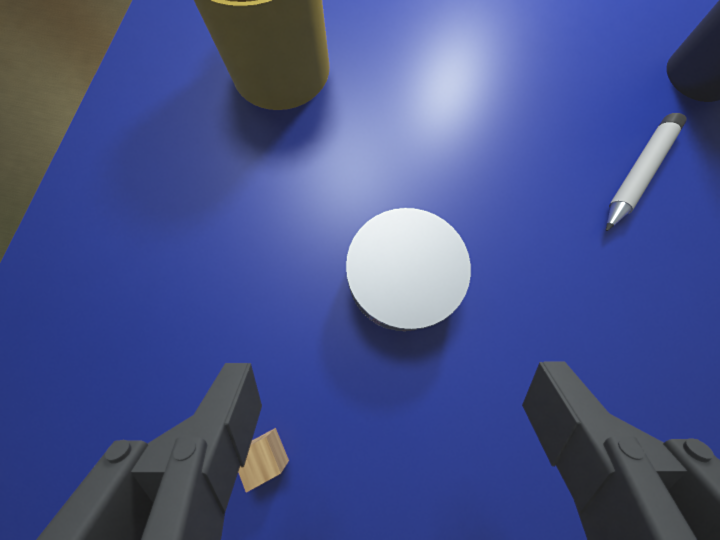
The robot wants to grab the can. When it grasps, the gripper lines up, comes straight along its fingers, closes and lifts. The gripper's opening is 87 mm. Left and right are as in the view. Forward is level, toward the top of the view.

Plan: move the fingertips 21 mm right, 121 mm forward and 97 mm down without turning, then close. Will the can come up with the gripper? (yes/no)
no

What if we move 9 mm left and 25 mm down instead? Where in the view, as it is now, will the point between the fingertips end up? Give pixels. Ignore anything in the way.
(364, 377)

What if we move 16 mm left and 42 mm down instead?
(348, 374)

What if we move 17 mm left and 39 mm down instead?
(345, 374)

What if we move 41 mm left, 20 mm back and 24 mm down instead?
(281, 433)
